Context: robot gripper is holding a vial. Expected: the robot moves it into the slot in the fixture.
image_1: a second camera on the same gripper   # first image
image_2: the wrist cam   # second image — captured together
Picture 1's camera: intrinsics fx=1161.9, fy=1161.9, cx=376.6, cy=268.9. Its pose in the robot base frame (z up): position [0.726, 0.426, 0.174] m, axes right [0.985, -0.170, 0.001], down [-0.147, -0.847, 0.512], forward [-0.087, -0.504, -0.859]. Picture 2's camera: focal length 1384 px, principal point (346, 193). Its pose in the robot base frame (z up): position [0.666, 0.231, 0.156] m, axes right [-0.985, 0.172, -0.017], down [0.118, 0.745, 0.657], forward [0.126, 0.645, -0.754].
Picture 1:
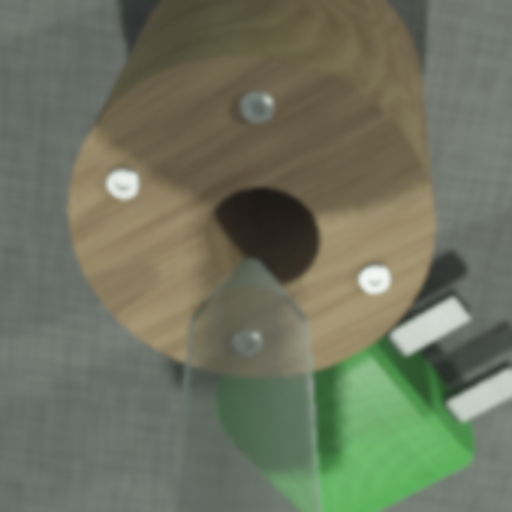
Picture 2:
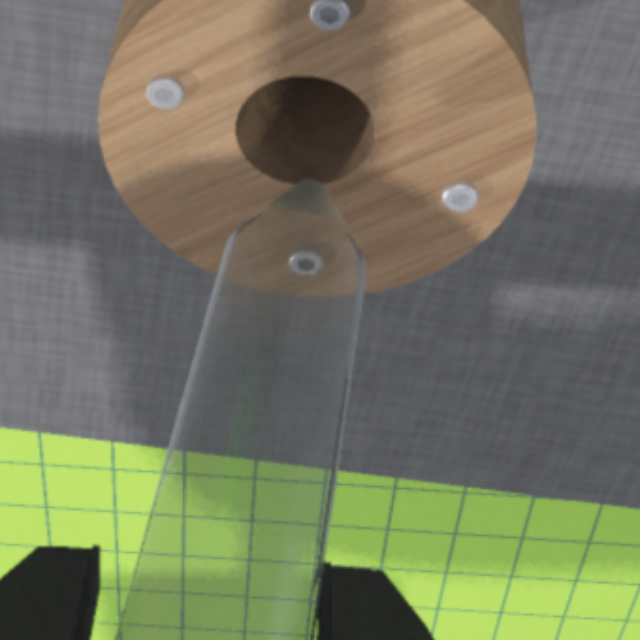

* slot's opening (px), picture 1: (263, 238)
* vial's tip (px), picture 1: (249, 270)
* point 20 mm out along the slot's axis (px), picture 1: (251, 307)
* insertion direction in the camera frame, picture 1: [0.00, -0.51, 0.86]
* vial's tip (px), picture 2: (310, 193)
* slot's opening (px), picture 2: (305, 132)
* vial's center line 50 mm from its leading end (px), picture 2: (246, 494)
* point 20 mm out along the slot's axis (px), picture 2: (298, 236)
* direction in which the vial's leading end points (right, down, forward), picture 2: [0.10, -0.58, 0.81]
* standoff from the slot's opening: 11 mm
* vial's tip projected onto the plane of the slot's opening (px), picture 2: (313, 137)
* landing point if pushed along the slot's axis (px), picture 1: (255, 234)

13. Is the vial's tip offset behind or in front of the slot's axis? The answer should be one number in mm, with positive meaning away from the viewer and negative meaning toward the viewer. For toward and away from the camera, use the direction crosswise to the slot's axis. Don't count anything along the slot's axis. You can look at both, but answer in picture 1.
-1

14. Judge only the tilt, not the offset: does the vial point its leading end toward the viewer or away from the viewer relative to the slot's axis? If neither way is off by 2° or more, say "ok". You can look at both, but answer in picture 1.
toward

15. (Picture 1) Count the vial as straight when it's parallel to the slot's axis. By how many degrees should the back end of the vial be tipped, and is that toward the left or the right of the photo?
6°, toward the left.

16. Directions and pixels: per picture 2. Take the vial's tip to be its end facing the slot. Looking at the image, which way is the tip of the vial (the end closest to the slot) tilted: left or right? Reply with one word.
right

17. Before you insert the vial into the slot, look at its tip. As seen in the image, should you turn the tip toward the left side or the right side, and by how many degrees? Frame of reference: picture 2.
The left side, 5 degrees
